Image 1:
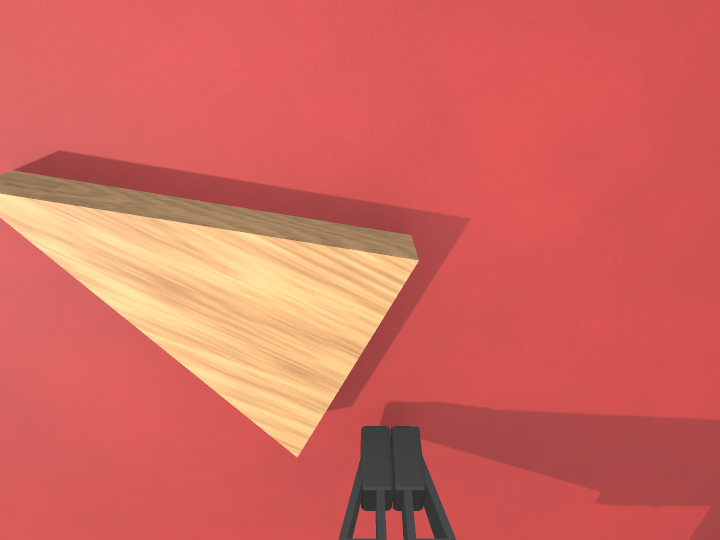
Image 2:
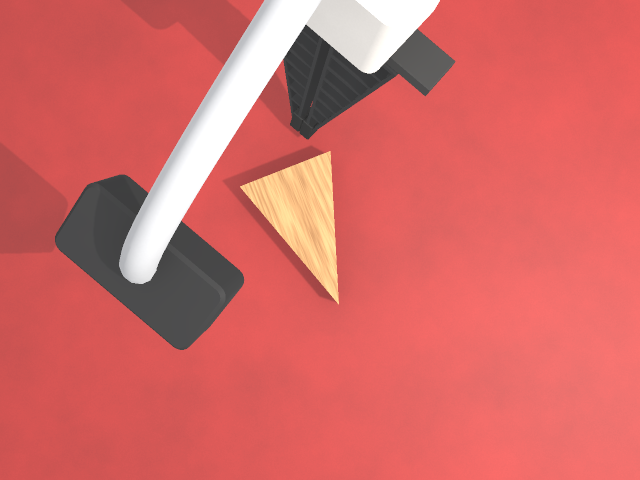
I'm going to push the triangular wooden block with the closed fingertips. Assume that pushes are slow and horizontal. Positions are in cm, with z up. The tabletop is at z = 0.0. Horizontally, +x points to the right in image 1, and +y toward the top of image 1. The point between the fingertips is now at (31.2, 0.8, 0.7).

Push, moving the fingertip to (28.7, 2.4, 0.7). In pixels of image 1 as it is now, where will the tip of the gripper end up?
(290, 387)

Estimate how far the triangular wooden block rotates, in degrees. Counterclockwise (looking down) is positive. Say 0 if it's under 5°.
-13
